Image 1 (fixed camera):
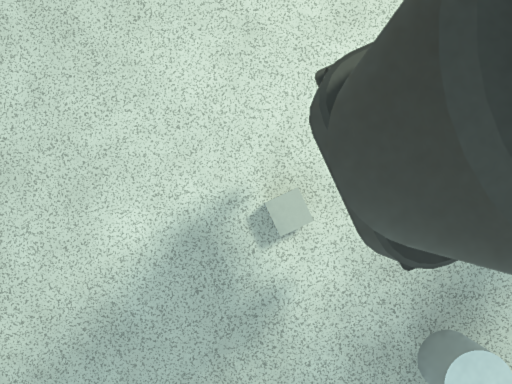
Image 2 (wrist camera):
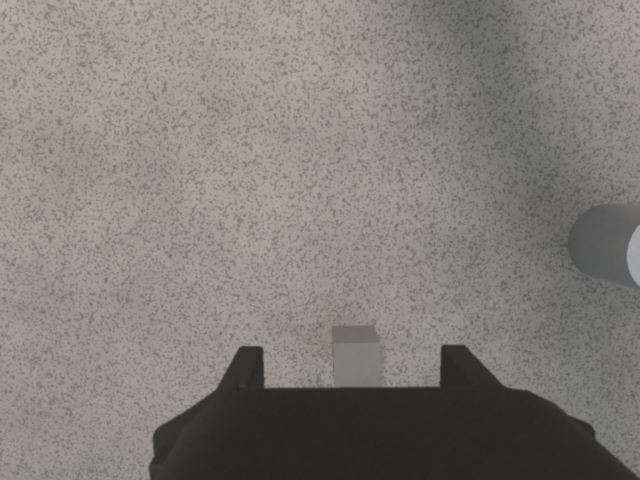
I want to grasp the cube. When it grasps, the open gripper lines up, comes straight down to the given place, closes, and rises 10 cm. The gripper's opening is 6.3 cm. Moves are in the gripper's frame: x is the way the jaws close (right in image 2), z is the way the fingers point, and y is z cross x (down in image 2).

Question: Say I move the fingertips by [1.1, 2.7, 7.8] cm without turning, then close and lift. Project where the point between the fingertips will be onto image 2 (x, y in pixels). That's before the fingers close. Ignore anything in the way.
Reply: [359, 349]

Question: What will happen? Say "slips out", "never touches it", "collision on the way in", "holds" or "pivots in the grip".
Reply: never touches it
